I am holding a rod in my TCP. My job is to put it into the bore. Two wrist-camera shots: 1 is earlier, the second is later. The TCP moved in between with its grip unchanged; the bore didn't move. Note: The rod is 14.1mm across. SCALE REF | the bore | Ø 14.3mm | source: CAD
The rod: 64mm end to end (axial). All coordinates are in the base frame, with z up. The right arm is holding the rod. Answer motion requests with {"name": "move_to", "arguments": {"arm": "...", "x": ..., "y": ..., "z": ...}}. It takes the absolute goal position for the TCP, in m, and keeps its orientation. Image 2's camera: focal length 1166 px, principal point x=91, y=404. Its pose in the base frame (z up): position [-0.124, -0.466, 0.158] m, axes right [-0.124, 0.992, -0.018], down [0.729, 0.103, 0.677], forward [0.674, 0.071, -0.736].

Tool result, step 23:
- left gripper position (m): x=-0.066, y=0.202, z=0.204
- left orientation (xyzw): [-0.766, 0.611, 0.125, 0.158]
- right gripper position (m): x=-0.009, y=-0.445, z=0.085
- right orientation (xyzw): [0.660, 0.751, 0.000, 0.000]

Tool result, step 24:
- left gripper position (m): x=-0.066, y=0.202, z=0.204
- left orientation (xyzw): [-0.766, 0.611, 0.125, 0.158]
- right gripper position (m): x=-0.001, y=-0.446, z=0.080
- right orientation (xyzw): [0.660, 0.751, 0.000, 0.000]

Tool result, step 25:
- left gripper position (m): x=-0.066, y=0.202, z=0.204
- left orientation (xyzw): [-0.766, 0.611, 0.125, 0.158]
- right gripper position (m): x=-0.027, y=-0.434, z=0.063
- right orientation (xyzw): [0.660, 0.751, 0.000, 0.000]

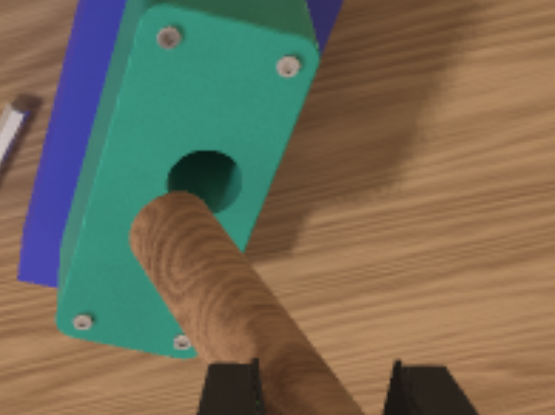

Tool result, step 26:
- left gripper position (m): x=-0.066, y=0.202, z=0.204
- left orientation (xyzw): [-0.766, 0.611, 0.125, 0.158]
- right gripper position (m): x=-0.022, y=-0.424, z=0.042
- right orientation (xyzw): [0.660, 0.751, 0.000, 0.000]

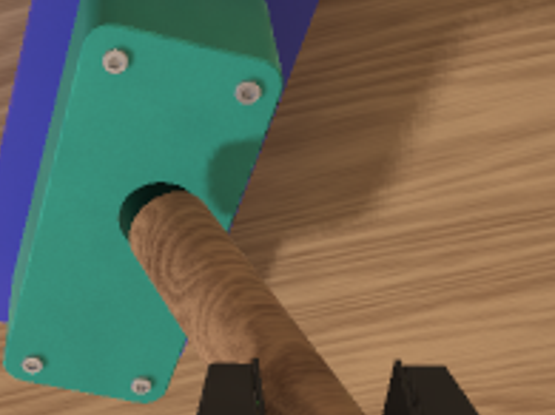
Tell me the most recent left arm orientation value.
[-0.766, 0.611, 0.125, 0.158]

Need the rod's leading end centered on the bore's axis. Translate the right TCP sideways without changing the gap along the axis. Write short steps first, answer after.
Now at x=-0.022, y=-0.424, z=0.042
Move by x=0.005, y=-0.001, z=0.000
x: -0.022 + 0.005 = -0.017
y: -0.424 - 0.001 = -0.425
z: 0.042 + 0.000 = 0.042
Answer: {"name": "move_to", "arguments": {"arm": "right", "x": -0.017, "y": -0.425, "z": 0.042}}

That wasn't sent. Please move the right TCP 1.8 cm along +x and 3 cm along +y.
{"name": "move_to", "arguments": {"arm": "right", "x": -0.004, "y": -0.394, "z": 0.042}}
